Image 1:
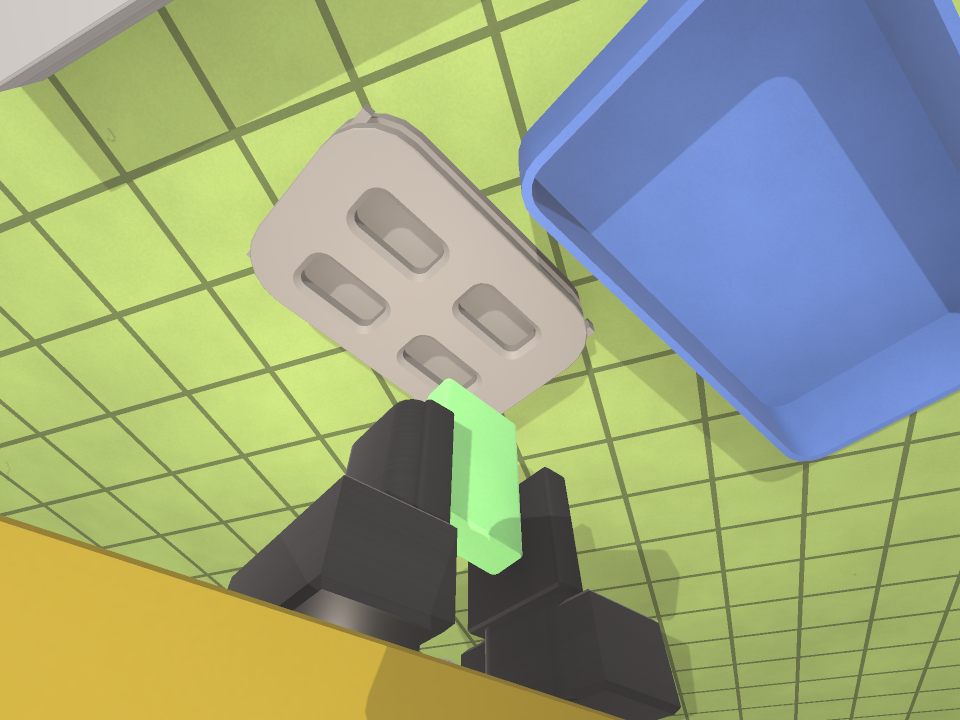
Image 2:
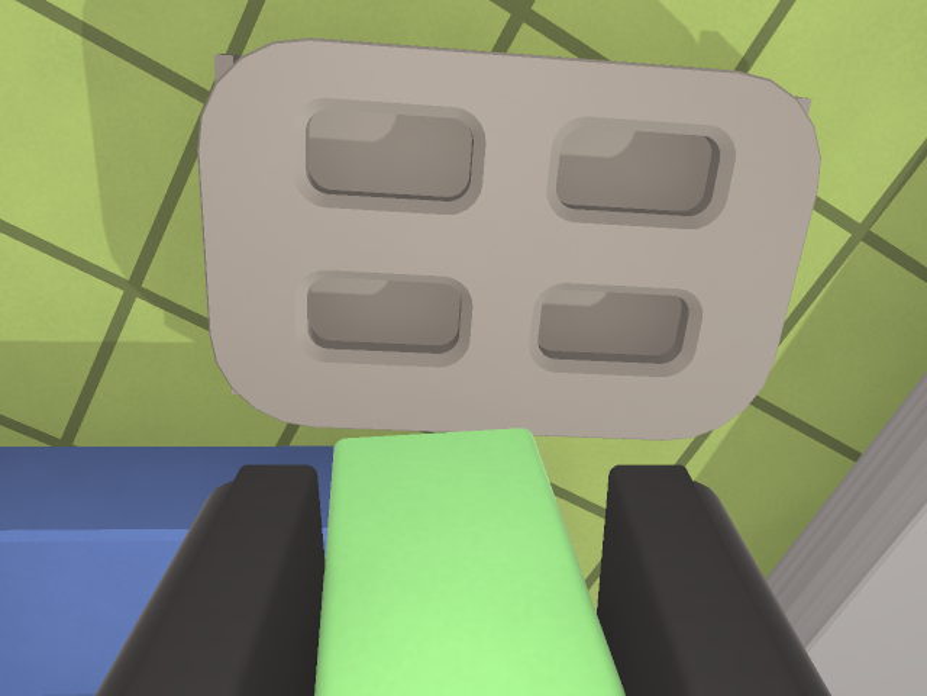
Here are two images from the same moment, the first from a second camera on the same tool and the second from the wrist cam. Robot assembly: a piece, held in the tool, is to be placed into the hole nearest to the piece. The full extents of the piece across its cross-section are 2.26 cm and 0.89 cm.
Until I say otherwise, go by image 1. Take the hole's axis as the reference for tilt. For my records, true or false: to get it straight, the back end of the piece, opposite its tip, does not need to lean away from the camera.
False
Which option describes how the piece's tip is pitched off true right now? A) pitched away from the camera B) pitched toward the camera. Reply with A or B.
A
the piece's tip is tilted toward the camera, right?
no
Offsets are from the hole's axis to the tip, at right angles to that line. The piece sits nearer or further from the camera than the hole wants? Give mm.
Nearer, 5.2 mm.
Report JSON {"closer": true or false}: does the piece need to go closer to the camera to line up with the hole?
{"closer": false}
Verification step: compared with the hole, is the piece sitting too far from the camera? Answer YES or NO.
NO
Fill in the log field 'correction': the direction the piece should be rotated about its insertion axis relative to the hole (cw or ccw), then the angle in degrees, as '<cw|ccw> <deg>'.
cw 4
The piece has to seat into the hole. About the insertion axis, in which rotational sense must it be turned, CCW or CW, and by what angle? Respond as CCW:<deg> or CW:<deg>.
CW:4
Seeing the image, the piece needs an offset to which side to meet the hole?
The right
